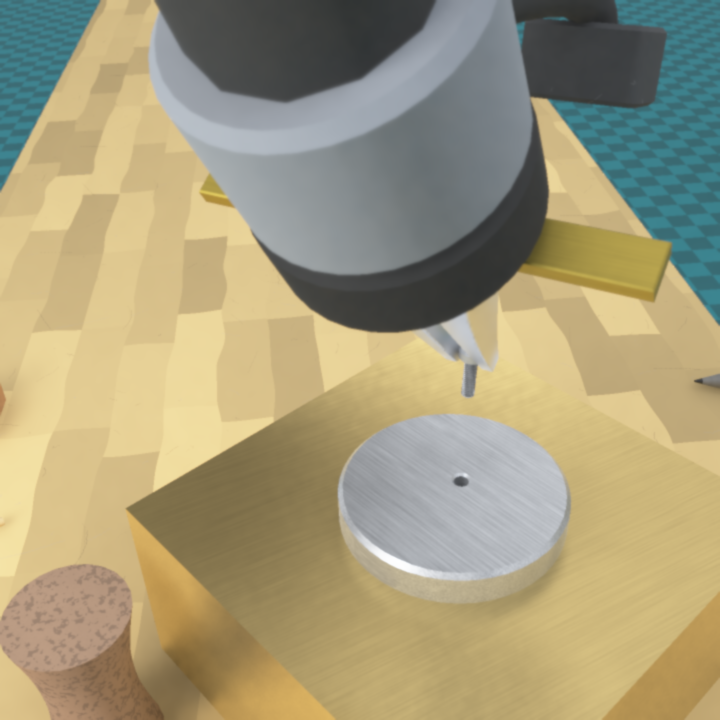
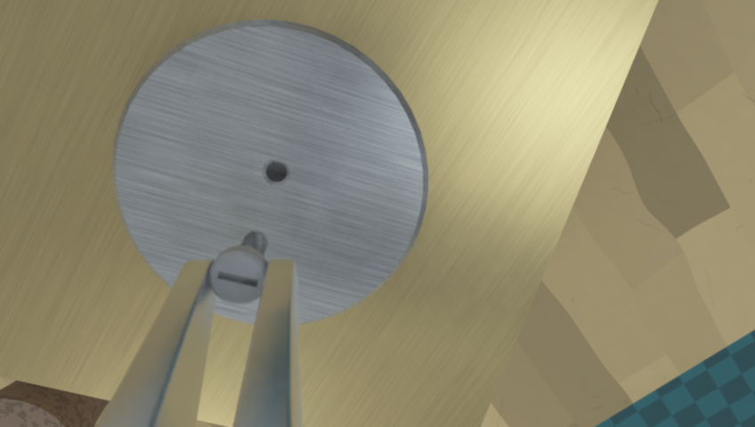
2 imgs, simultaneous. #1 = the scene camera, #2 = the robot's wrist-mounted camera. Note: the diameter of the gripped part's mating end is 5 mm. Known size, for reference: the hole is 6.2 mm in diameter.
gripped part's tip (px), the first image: (467, 394)
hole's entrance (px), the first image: (461, 479)
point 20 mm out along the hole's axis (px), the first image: (463, 442)
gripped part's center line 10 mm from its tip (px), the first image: (470, 372)
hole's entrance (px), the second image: (275, 172)
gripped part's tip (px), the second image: (255, 241)
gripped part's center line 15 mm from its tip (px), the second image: (243, 267)
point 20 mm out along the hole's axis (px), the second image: (264, 187)
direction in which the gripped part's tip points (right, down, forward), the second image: [-0.08, -0.25, 0.97]
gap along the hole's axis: 48.7 mm
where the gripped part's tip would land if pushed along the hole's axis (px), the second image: (285, 188)
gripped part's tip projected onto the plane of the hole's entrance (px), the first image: (462, 489)

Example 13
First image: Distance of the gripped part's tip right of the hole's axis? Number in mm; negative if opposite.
+0.5

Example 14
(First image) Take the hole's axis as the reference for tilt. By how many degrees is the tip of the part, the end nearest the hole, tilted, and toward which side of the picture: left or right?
2° to the left

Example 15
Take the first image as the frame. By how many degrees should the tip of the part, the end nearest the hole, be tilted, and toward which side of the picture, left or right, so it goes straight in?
2° to the right

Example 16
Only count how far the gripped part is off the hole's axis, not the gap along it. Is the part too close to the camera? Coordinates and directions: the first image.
Yes.

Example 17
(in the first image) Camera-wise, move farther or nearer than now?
Farther
